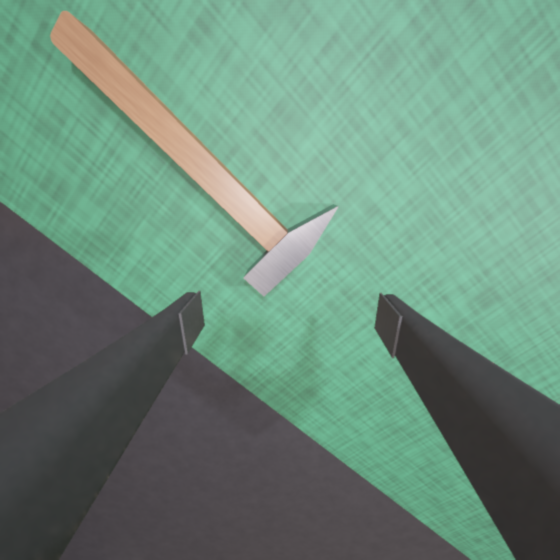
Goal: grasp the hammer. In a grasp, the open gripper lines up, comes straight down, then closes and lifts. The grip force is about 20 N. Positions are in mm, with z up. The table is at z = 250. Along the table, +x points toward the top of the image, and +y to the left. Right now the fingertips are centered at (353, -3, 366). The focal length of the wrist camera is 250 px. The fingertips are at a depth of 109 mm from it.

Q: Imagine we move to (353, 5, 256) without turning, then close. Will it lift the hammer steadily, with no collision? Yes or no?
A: Yes
